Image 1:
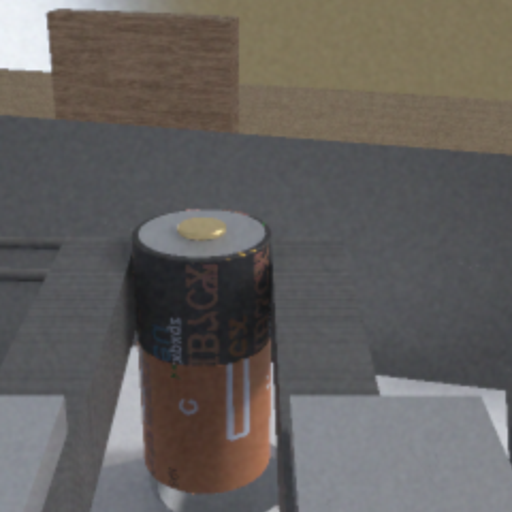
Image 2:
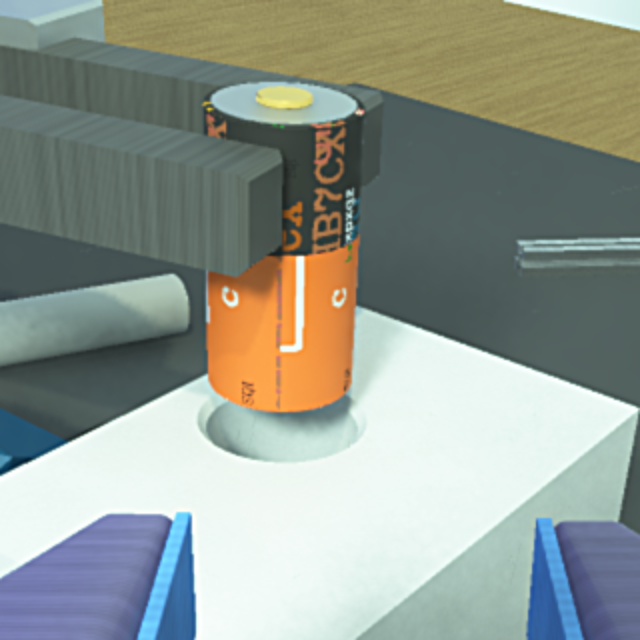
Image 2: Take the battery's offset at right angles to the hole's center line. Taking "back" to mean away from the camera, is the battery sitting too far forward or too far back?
too far back
